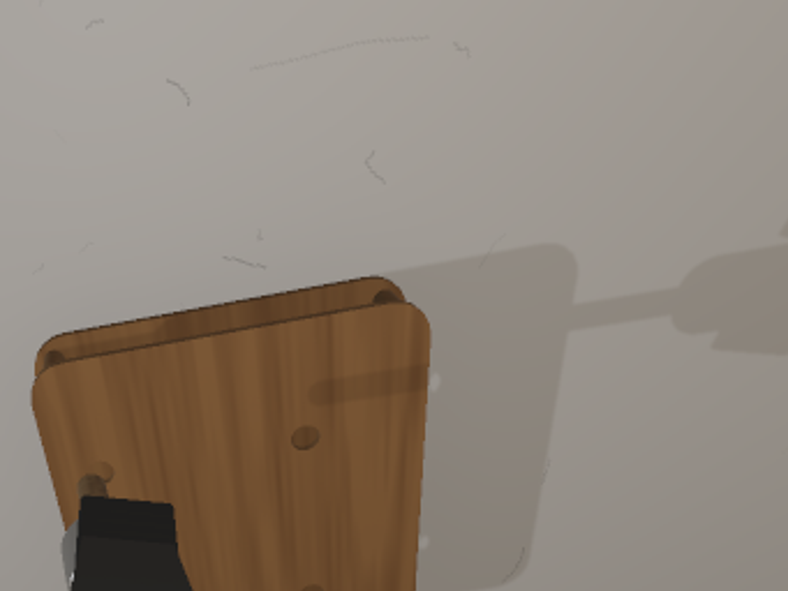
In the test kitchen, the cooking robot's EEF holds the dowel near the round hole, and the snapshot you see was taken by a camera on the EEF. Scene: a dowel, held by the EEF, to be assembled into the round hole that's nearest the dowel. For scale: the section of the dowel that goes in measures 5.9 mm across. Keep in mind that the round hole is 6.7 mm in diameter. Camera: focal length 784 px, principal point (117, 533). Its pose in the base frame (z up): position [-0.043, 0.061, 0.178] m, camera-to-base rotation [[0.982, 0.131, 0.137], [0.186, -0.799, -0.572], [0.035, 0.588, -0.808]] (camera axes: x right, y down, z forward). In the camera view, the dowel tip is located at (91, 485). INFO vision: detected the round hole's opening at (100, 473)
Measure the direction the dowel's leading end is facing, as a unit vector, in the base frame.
[-0.11, -0.04, -0.99]
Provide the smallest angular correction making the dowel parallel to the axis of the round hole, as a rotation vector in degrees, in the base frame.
[2, -6, 0]
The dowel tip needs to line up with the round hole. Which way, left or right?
Right
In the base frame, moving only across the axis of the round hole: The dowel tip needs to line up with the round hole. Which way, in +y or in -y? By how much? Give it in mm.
-y, 11.1 mm
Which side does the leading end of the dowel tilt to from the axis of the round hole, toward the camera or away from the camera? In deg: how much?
Unclear from this view: probably between 6 degrees toward and 36 degrees away. A closer look or another angle would help.
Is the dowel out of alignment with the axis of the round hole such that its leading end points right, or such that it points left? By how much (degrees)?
Unclear from this view: probably between 23 degrees left and 19 degrees right. I'd look again from closer, or from another side.
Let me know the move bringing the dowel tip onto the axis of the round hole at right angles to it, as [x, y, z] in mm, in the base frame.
[4.3, -11.1, 0.0]
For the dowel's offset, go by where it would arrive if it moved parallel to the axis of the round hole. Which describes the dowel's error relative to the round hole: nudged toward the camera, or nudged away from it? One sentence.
It's nudged toward the camera.
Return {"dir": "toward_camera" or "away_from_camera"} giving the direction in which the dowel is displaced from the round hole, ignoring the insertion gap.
{"dir": "toward_camera"}
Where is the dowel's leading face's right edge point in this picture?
(105, 484)
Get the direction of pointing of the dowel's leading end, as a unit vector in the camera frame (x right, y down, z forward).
[-0.15, -0.57, 0.81]
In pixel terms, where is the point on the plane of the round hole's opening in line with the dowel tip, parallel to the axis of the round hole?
(90, 430)
